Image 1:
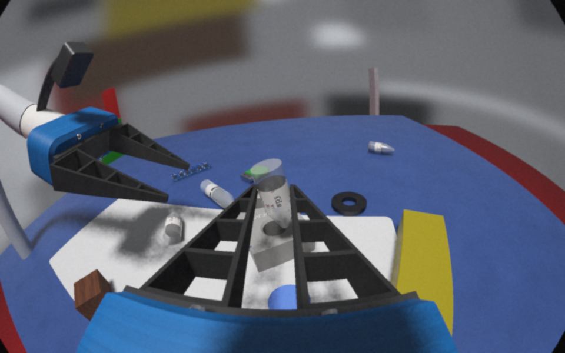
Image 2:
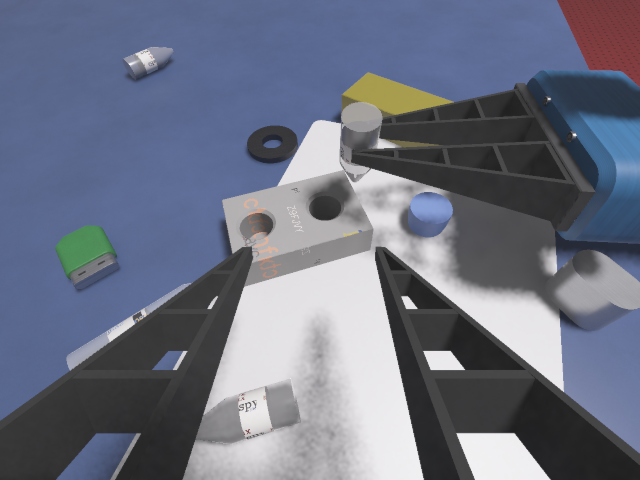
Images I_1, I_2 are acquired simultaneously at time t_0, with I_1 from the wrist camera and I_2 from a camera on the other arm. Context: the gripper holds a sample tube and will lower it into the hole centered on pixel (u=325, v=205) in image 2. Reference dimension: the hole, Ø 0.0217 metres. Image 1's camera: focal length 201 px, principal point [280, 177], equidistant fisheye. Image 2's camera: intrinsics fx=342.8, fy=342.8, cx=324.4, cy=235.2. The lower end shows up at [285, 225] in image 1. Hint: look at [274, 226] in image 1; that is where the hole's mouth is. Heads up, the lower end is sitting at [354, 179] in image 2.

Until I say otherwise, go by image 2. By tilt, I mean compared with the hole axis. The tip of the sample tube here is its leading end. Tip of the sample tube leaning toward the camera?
No

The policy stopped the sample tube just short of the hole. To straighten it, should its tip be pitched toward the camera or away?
Its tip should be pitched toward the camera.

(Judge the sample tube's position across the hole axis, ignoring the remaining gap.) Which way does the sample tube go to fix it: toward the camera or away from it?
Toward the camera, 9.9 mm.
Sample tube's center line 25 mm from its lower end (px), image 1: [276, 200]
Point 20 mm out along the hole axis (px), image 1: [271, 208]
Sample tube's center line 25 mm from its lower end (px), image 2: [357, 153]
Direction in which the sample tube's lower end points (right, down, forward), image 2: [0.01, 0.46, 0.89]
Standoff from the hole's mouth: 15.1 mm
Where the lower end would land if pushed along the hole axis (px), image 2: [353, 195]
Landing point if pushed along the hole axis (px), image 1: [287, 239]

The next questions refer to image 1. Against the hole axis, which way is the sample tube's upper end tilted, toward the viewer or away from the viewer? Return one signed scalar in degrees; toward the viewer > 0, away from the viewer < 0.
+1

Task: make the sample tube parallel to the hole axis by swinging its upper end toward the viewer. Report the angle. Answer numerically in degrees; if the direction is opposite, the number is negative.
-1
